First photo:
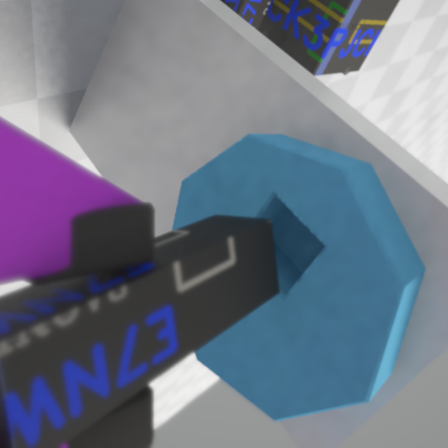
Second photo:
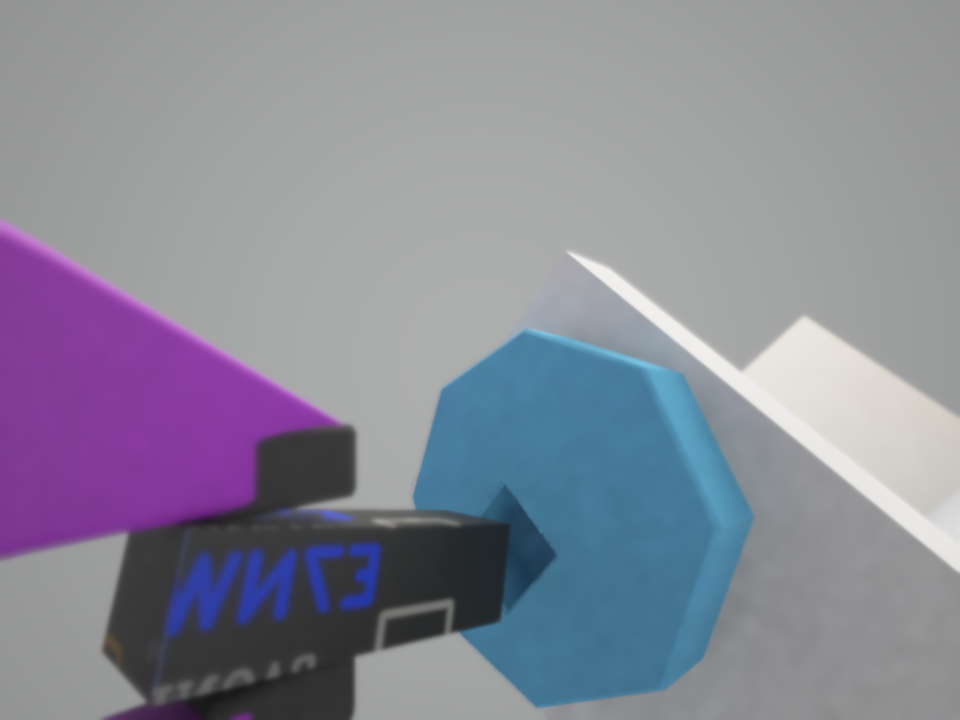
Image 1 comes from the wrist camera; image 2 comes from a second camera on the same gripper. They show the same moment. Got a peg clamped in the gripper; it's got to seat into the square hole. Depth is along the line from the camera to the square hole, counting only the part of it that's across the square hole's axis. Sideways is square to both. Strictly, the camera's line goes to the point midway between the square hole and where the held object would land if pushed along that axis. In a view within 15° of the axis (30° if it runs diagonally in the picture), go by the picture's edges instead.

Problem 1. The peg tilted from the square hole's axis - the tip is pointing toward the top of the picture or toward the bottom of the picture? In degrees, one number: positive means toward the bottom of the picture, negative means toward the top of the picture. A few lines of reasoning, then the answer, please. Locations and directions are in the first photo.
Tip at (246, 251)
30 mm back along its center line: (83, 336)
If it were straight, that would be at (86, 306)
The difference has a component of 27.5 px toward the bottom of the picture
At about 8.99 px/mm, that's 27.5 / 8.99 = 3.1 mm
Its tail end leans asin(3.1 / 30) = 6° that way, so its tip points toward the top of the picture
Answer: -6

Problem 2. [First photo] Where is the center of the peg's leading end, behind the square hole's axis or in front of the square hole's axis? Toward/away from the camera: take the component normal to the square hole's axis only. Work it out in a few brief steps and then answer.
The first photo: tip at (246, 251), square hole at (278, 245)
The second photo: tip at (470, 562), square hole at (504, 547)
Let g be the gap along the axis, d the offset away from the first photo's camera, and s the offset downward in the first photo
s ≈ -0.8 mm
In the first photo it looks 5.5 mm out along the axis: 0.58 g + 0.81 d + 0.01 s = 5.5
In the second photo it looks 5.0 mm out along the axis: 0.67 g - 0.74 d - 0.01 s = 5.0
Solving: g = 8.4 mm, d = 0.8 mm
Answer: behind

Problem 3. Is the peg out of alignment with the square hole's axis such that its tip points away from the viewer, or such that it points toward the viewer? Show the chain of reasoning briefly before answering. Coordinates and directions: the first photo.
If it were straight, the peg would be seen about 40° from end-on
It's seen about 45° from end-on
Its tail end leans 45 - 40 = 5° away from the viewer, so its tip points toward the viewer
Answer: toward

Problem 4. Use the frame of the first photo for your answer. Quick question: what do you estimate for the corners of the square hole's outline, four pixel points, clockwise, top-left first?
(273, 195), (323, 247), (283, 296), (239, 244)

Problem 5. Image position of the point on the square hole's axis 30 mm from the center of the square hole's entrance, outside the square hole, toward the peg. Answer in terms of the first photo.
(150, 291)

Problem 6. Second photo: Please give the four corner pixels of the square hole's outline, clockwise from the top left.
(503, 484), (554, 555), (505, 611), (461, 539)

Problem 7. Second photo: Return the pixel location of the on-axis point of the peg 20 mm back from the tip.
(352, 573)

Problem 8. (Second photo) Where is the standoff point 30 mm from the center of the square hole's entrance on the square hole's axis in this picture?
(327, 592)

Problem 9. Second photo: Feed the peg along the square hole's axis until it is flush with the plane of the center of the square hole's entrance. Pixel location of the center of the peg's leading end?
(509, 551)

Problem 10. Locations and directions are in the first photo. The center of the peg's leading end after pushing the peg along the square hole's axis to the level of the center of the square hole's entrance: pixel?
(273, 242)

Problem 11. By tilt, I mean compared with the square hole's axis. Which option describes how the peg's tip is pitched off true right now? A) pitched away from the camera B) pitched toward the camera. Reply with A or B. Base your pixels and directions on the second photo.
A

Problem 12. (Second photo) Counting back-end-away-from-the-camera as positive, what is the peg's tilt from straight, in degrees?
-5 degrees
